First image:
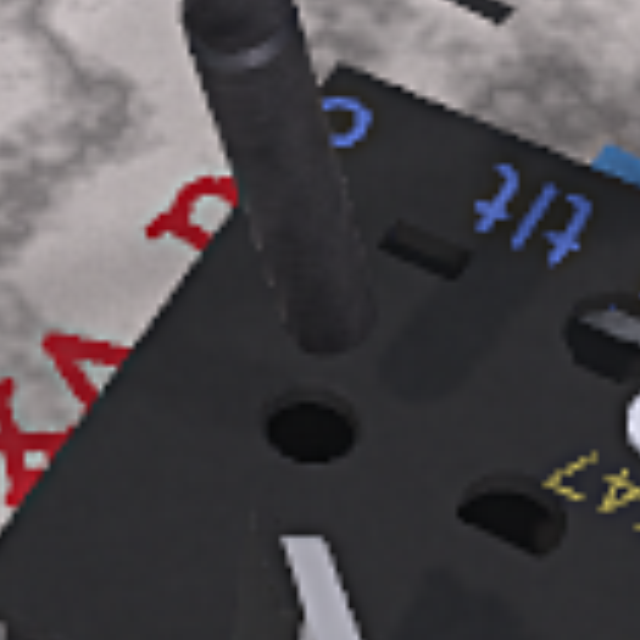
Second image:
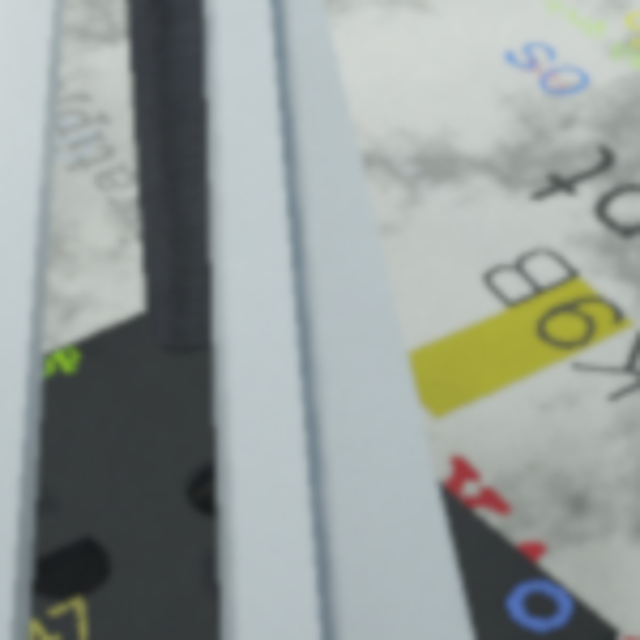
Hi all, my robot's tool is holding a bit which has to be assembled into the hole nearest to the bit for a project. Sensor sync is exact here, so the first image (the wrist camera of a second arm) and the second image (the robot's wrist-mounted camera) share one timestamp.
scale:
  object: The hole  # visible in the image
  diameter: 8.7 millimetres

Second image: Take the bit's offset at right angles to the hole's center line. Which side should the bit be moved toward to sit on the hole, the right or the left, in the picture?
right
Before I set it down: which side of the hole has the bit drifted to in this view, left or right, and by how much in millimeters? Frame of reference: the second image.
Left, 3.3 millimeters
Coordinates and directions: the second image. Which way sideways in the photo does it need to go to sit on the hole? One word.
right
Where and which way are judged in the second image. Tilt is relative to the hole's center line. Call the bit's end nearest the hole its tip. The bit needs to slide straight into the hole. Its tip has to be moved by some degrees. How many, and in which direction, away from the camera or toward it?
15 degrees, away from the camera.
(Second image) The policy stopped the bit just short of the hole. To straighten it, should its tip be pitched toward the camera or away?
Its tip should be pitched away from the camera.
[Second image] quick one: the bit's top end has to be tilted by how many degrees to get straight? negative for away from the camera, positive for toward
+15°
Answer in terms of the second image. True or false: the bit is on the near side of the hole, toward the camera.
False
